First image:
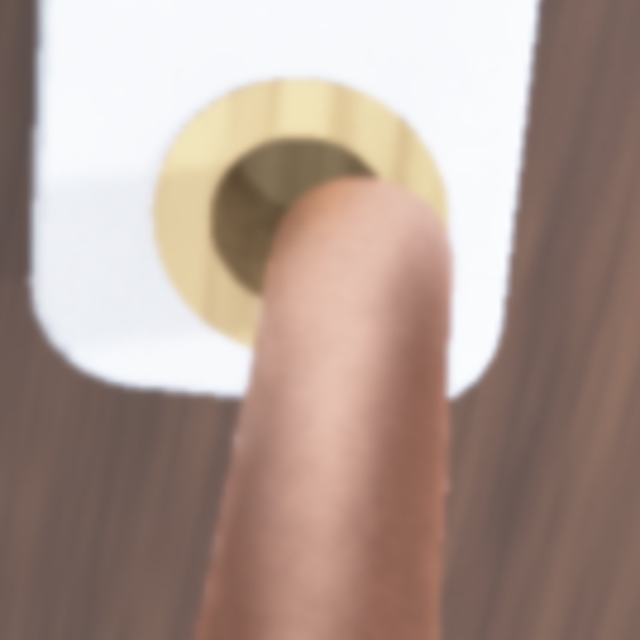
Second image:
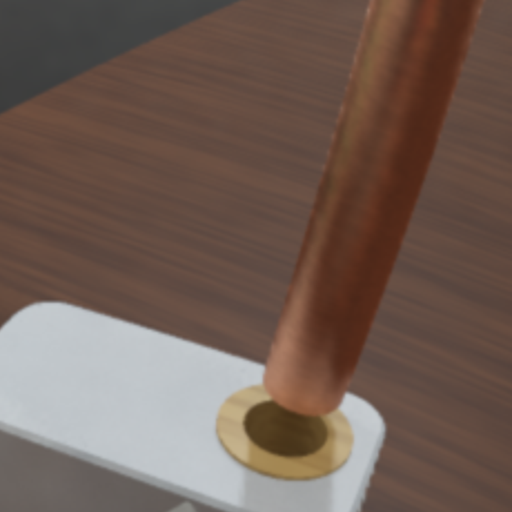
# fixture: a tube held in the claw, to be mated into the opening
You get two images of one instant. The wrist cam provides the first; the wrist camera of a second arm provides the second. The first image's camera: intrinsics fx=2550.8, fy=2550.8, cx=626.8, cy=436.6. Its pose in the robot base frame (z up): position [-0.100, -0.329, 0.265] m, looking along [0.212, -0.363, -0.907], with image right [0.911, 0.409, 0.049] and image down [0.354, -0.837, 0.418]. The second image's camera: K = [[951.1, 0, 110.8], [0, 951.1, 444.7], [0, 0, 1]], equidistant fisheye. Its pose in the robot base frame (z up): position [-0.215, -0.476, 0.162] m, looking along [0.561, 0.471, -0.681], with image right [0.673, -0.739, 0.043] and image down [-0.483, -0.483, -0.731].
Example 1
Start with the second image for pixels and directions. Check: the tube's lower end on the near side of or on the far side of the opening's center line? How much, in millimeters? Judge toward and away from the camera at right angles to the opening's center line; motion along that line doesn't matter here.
Far side, 5.9 mm
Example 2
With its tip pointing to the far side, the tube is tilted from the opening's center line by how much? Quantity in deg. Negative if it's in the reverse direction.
1
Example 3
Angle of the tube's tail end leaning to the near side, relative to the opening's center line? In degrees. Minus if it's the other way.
1
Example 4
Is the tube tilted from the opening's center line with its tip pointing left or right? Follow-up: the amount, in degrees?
Left, 5°
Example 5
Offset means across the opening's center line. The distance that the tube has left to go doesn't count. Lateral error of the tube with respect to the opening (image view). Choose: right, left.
Right
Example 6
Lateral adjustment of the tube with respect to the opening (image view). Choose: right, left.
Left
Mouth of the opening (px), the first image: (302, 223)
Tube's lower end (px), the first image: (363, 262)
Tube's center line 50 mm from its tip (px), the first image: (328, 555)
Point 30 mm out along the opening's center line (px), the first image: (278, 347)
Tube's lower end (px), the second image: (303, 386)
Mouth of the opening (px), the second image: (285, 427)
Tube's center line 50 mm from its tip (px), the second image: (375, 169)
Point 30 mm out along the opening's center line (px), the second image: (311, 304)
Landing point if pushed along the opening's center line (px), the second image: (297, 411)
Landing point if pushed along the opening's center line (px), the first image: (366, 237)
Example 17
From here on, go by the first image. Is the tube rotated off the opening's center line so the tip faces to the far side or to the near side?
Near side
